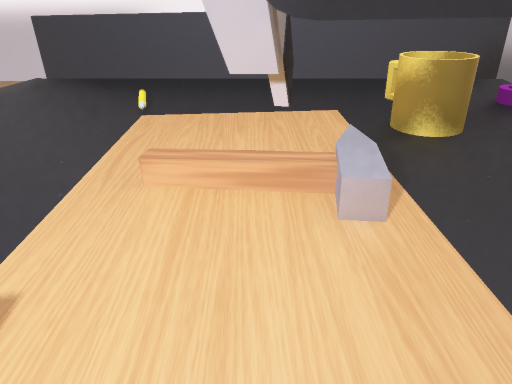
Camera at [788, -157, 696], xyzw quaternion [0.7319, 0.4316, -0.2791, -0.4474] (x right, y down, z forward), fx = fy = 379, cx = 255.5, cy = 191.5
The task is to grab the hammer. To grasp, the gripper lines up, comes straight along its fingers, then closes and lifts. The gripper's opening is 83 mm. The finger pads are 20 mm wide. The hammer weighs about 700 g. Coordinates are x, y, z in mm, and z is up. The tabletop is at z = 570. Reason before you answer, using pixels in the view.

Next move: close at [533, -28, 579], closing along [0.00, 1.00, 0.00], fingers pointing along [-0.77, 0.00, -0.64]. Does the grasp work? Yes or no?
Open fingertips: [203, 175] and [294, 155]
Their height above the table: 9 mm
Way in: a finger hits the hammer at [336, 144].
Answer: No
